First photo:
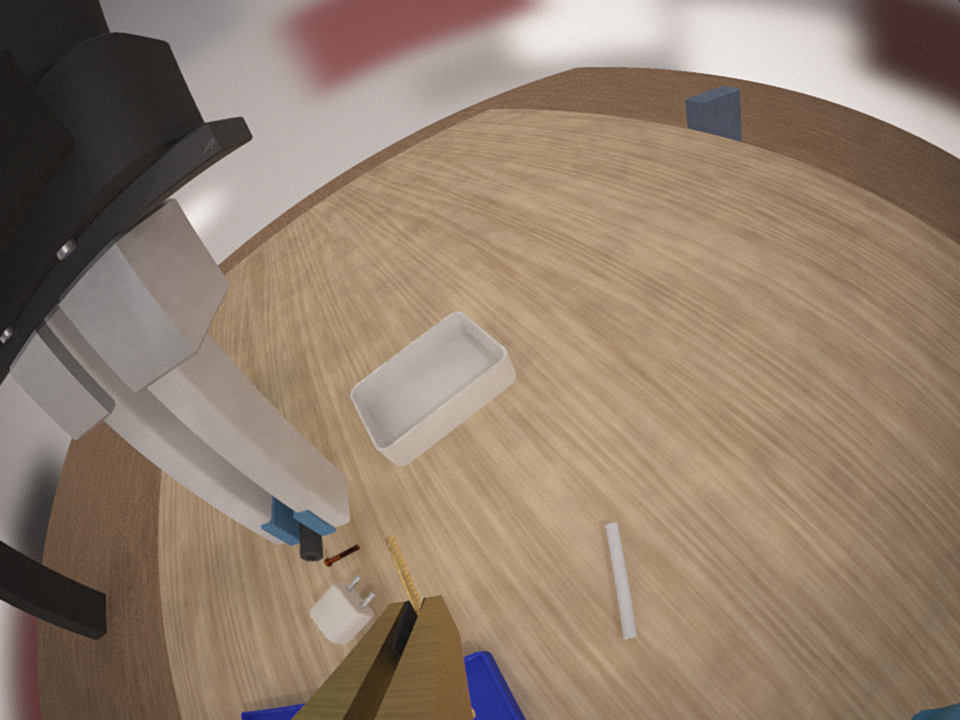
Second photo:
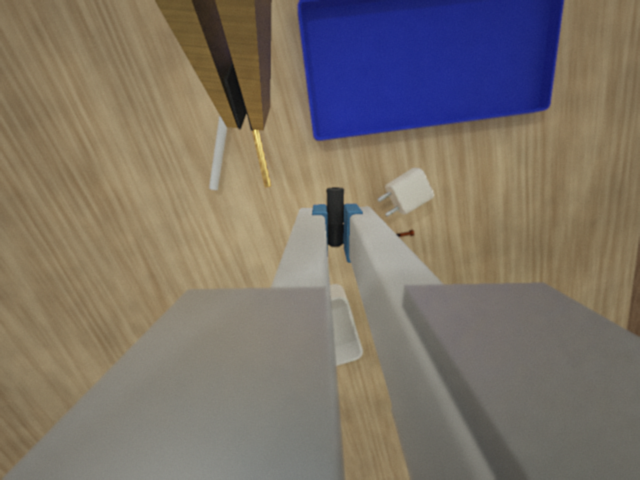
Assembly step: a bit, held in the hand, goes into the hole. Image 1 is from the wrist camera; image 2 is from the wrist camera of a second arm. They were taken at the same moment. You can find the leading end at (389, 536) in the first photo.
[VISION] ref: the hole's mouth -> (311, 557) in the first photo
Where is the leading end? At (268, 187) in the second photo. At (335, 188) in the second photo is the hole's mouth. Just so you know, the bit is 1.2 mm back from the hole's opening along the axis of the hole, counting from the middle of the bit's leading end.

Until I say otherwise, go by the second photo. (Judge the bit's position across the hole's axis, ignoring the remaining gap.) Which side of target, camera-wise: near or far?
Far.

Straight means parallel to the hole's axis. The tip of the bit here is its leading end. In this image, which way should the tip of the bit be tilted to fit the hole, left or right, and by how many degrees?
Left, 8 degrees

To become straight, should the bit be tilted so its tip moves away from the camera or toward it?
It should be tilted so its tip moves away from the camera.

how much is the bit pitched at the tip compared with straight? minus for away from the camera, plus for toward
+4°

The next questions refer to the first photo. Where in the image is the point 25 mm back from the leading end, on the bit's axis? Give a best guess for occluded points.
(418, 608)

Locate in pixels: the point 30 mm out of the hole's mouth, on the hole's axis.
(320, 642)

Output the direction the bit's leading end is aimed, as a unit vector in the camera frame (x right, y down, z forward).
[-0.42, -0.59, 0.69]

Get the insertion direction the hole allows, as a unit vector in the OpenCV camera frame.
[-0.28, -0.61, 0.74]

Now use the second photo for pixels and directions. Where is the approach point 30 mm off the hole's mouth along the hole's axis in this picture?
(335, 114)

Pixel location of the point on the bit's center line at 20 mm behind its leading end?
(257, 140)

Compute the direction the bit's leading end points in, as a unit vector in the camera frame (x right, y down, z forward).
[0.16, 0.94, 0.29]

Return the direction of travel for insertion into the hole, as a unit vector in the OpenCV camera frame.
[0.02, 0.94, 0.35]

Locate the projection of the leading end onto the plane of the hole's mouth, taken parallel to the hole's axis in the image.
(268, 189)

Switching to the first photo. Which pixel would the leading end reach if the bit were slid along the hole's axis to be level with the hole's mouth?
(389, 533)

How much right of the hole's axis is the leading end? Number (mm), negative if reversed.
26

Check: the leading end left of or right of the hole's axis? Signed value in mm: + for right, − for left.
26
